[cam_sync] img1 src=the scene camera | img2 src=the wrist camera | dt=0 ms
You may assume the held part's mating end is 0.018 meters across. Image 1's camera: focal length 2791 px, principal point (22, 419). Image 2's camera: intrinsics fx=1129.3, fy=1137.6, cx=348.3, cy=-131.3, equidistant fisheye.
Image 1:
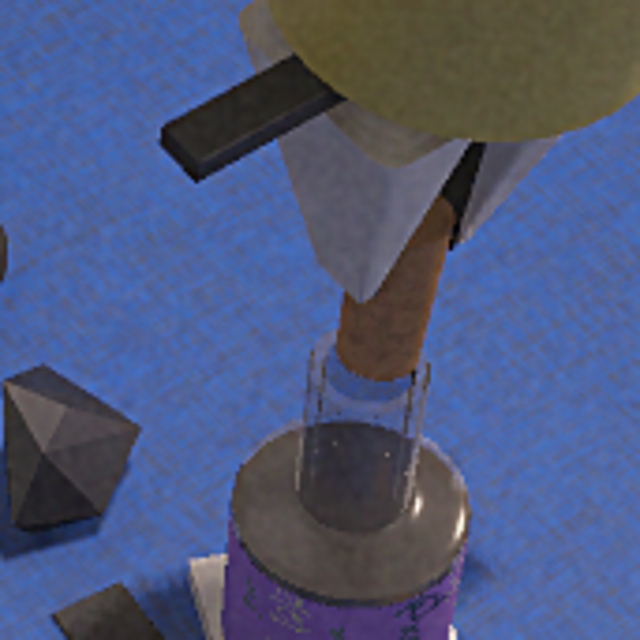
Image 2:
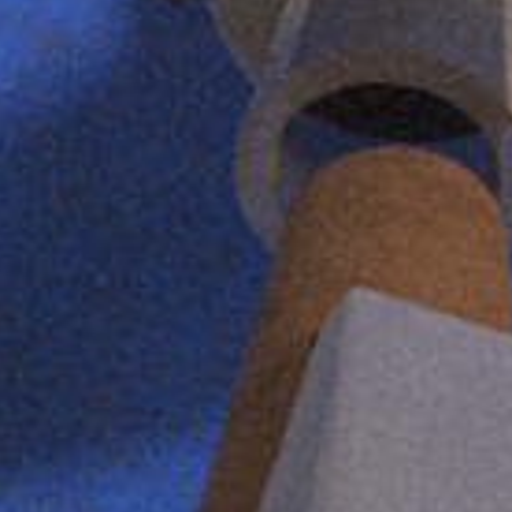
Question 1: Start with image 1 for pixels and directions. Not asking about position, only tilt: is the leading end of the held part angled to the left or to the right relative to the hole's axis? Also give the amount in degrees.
Left, 2°
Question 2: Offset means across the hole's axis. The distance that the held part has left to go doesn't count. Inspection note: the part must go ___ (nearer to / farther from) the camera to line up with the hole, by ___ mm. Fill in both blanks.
Farther from, 1.2 mm
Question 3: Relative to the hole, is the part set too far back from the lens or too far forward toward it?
Too far forward toward the lens, 1.2 mm.
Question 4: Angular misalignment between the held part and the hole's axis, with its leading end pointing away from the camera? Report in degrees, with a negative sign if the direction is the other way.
-3
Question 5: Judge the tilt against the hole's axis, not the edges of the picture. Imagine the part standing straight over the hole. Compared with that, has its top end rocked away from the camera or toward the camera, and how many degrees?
Away from the camera, 3 degrees.
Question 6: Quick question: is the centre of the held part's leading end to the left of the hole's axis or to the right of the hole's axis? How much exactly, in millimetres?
Right, 1.1 mm
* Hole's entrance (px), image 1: (369, 367)
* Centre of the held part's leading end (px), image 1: (377, 350)
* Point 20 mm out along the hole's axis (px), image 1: (379, 301)
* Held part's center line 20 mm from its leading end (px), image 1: (391, 279)
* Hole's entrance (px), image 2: (384, 183)
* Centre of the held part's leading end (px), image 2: (394, 243)
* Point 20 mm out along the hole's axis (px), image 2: (359, 349)
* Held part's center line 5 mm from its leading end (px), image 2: (391, 280)
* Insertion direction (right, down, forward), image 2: [0.11, -0.31, 0.94]
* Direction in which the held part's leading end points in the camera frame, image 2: [0.08, -0.25, 0.96]
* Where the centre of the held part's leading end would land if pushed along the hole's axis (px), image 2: (400, 193)
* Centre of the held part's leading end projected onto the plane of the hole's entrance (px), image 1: (374, 372)
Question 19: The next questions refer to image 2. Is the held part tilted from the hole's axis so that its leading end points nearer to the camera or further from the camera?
Further
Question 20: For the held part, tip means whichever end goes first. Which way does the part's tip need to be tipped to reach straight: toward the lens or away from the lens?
Toward the lens, by 4°.
